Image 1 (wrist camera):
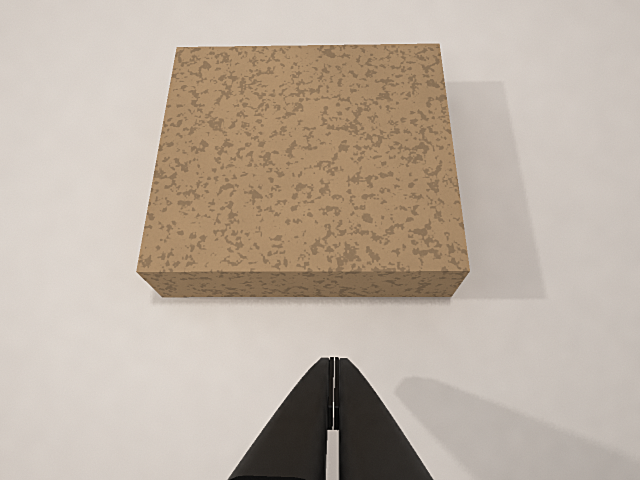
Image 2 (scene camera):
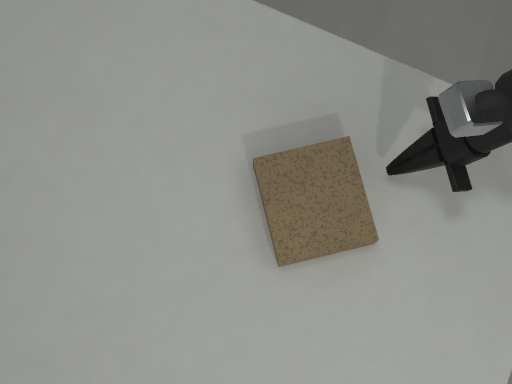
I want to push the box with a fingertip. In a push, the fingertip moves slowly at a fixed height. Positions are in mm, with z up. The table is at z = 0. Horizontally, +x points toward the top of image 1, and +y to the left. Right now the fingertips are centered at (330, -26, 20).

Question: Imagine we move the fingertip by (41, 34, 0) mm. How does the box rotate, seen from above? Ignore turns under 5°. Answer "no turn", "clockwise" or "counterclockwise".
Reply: clockwise

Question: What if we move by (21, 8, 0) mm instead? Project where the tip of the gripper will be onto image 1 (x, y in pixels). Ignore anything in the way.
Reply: (308, 298)
